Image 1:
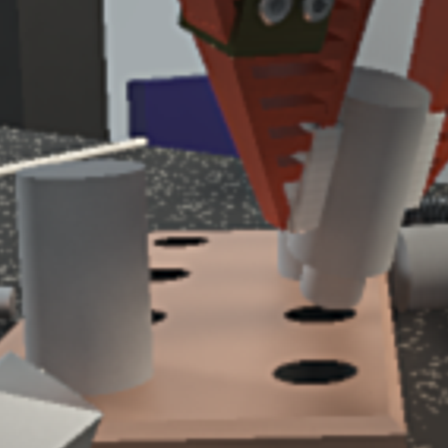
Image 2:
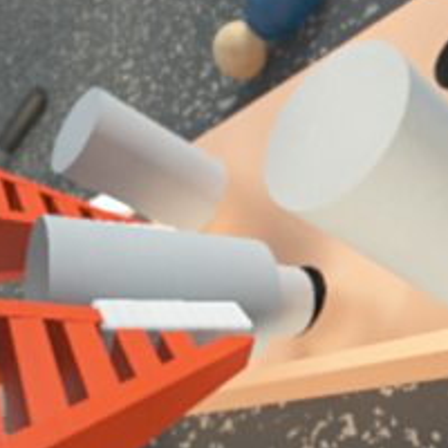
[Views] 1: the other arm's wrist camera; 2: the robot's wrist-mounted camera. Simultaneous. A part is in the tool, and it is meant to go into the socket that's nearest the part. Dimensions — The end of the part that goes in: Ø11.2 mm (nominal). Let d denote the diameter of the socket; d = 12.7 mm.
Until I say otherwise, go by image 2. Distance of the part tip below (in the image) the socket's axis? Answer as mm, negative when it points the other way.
+0.4
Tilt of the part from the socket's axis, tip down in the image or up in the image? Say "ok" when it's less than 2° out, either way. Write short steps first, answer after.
Tip at (294, 302)
30 mm back along its center line: (108, 291)
If it were straight, that would be at (135, 227)
The difference has a component of 70.7 px down in the image
At about 7.59 px/mm, that's 70.7 / 7.59 = 9.3 mm
Its back end leans asin(9.3 / 30) = 18° that way, so its tip points up in the image
Final answer: Up
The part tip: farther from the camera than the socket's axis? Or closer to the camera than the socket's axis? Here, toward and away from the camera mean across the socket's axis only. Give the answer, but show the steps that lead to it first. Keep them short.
Image 2: tip at (294, 302), socket at (297, 300)
Image 1: tip at (330, 294), socket at (320, 314)
Let g be the gap along the axis, d the offset away from image 2's camera, and s the offset downward in image 2
s ≈ 0.4 mm
In image 2 it looks 0.4 mm out along the axis: 0.75 g + 0.66 d = 0.4
In image 1 it looks 3.4 mm out along the axis: 0.97 g - 0.22 d - 0.14 s = 3.4
Solving: g = 2.9 mm, d = -2.7 mm
Final answer: Closer
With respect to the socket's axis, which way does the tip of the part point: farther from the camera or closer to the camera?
Closer
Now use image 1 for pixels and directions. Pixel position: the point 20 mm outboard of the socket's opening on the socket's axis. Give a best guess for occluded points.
(317, 200)
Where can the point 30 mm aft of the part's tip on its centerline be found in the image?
(365, 137)
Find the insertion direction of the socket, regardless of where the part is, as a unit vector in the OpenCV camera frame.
[0.02, 0.99, 0.13]
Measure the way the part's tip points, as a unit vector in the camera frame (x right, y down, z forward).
[-0.21, 0.91, 0.36]
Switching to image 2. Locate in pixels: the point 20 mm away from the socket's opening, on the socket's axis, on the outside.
(204, 256)
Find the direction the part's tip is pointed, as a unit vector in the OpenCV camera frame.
[0.85, 0.06, 0.52]
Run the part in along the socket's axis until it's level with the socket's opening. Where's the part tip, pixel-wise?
(307, 307)
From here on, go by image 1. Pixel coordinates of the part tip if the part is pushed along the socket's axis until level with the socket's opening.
(330, 310)
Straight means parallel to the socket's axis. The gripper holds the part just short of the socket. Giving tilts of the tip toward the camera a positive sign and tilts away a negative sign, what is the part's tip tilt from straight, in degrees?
-15°
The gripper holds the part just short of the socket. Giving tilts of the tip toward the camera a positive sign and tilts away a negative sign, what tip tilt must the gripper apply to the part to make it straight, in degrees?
+15°
